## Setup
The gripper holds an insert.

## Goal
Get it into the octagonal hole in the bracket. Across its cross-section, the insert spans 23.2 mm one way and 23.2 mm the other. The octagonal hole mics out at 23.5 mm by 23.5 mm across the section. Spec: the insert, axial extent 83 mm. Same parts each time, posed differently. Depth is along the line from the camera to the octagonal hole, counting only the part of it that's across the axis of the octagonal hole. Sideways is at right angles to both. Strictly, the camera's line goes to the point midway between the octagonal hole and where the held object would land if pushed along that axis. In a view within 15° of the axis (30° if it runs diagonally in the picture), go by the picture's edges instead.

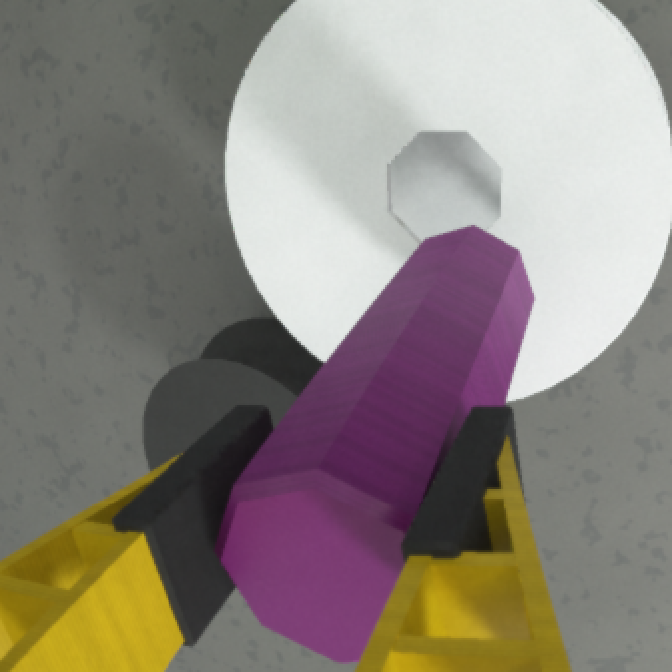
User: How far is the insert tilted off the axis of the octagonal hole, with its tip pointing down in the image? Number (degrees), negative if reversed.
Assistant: -1.9
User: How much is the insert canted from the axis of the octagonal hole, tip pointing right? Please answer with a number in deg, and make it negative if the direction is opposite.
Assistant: -2.4
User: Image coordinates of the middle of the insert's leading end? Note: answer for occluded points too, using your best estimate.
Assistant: (470, 288)
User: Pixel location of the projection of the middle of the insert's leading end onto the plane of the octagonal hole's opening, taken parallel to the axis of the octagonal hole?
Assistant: (482, 270)
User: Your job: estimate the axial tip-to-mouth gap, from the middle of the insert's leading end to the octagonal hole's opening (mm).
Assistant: 11.2

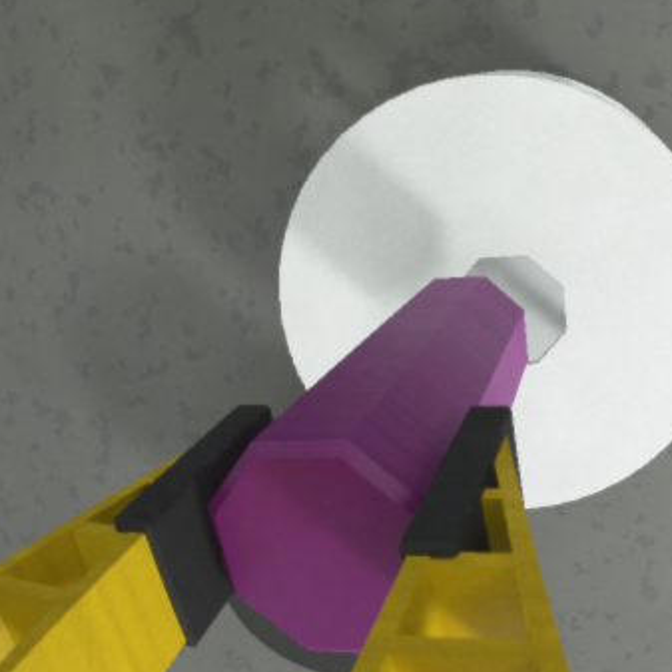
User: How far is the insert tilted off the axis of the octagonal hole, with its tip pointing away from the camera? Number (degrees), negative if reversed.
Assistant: +4.2
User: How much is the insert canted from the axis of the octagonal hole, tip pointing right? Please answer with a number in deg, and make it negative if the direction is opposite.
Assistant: +3.9
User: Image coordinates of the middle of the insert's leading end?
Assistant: (466, 336)
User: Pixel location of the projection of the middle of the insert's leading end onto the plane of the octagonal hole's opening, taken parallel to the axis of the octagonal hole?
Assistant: (474, 314)
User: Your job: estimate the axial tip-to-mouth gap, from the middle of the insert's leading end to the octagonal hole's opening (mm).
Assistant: 12.8

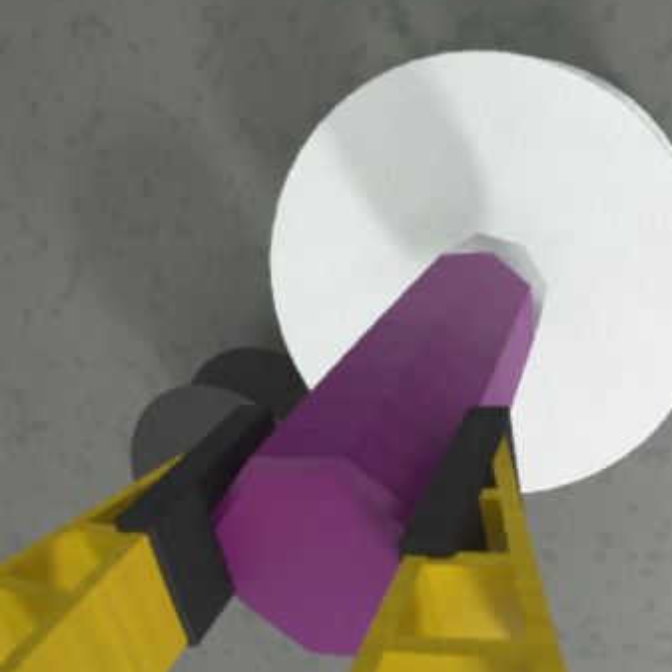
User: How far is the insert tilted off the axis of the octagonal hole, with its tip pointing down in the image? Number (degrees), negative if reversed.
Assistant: -0.7
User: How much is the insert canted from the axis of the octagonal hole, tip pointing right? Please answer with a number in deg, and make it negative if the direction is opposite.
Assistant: -1.9
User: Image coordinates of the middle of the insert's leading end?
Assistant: (473, 312)
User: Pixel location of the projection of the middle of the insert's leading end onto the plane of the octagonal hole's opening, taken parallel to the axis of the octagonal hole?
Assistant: (487, 293)
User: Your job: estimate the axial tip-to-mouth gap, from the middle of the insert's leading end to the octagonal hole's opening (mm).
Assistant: 13.3

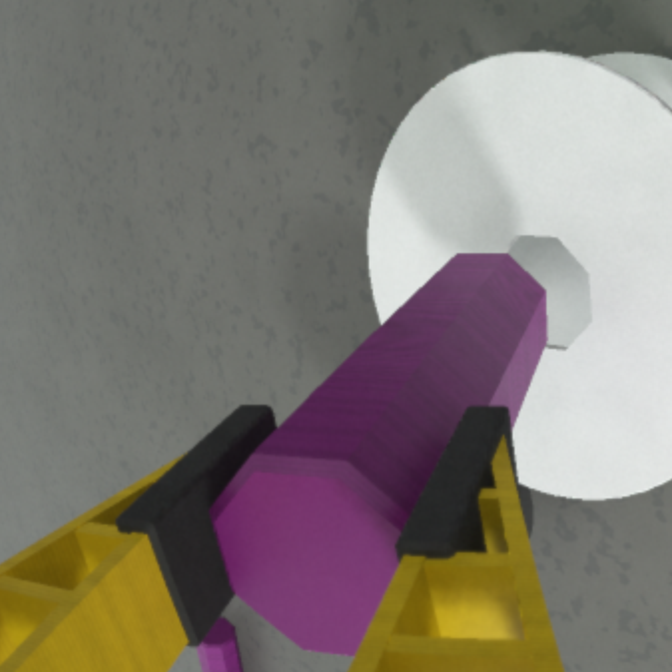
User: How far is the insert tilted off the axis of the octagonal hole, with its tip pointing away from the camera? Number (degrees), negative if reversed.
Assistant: +23.1
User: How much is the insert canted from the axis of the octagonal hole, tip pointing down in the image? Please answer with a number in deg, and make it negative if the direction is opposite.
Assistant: -10.7
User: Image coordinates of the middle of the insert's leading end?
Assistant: (486, 312)
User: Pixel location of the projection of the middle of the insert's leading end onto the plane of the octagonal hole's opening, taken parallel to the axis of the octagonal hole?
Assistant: (532, 291)
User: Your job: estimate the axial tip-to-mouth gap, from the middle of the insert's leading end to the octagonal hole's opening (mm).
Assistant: 15.4

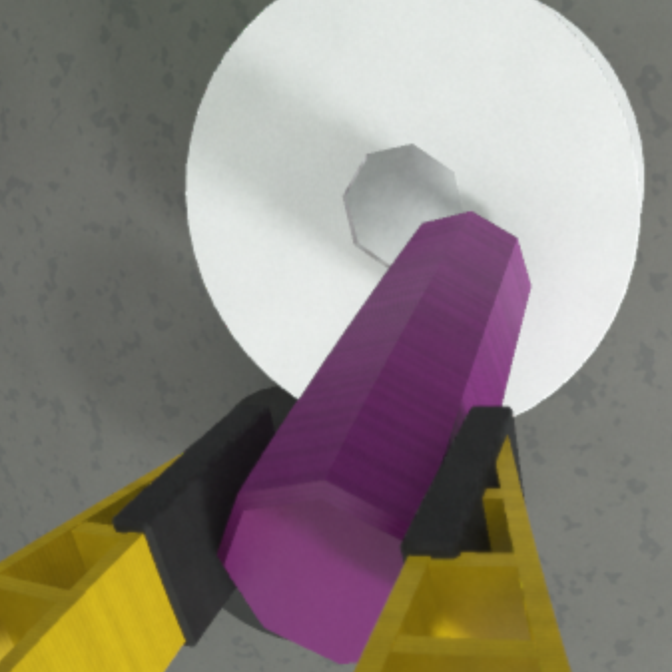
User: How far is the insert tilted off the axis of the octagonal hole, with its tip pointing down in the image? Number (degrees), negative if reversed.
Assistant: -7.0
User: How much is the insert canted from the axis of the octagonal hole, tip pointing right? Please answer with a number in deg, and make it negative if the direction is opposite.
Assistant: -2.7
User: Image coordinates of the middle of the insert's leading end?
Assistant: (466, 273)
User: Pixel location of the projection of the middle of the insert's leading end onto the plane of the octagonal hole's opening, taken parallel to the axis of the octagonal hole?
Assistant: (470, 268)
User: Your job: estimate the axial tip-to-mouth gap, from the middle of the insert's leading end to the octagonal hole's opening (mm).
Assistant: 3.9

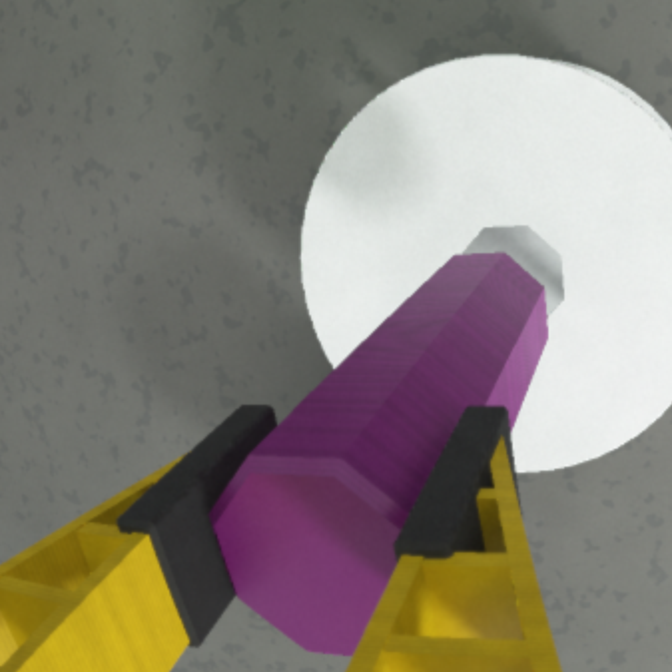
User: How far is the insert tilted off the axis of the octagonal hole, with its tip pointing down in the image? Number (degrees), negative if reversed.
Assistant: 0.0
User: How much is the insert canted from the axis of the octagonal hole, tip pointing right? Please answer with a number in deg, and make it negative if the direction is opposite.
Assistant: 0.0
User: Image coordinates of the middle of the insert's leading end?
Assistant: (486, 312)
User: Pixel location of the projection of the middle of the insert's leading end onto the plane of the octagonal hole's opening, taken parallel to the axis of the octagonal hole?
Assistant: (509, 279)
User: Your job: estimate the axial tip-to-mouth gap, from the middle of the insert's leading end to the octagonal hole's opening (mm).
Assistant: 24.2
